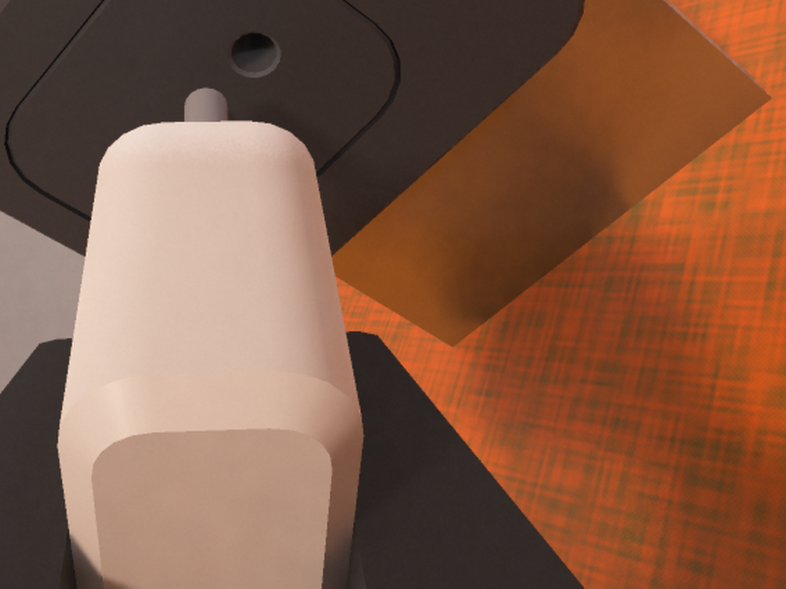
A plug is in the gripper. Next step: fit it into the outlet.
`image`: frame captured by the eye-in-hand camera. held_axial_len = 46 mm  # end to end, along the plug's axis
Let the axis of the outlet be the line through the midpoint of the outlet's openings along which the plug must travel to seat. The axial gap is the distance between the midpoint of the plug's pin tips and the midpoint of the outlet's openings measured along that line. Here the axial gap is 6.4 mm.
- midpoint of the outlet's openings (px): (200, 113)
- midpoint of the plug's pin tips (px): (206, 179)
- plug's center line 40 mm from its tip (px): (212, 512)
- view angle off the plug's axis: 36°
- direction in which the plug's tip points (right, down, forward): [-0.06, -0.51, 0.86]
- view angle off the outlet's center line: 34°
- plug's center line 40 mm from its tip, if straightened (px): (201, 521)
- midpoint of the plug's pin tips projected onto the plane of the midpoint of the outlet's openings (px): (207, 144)
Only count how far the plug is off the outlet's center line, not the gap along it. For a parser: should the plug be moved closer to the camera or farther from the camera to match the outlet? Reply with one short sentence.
It should be moved closer to the camera.
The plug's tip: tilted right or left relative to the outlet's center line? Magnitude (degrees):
left, 1°
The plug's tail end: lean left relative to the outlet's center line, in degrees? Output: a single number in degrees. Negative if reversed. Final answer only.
-1
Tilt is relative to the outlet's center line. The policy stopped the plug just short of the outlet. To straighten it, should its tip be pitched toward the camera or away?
Its tip should be pitched toward the camera.
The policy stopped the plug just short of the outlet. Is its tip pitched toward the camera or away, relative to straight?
Its tip is pitched away from the camera.
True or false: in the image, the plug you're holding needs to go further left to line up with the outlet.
True
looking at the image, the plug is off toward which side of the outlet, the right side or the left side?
the right side
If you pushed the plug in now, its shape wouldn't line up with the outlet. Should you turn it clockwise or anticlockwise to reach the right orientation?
Turn it clockwise.
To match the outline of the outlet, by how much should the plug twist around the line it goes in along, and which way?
Clockwise, 38°.
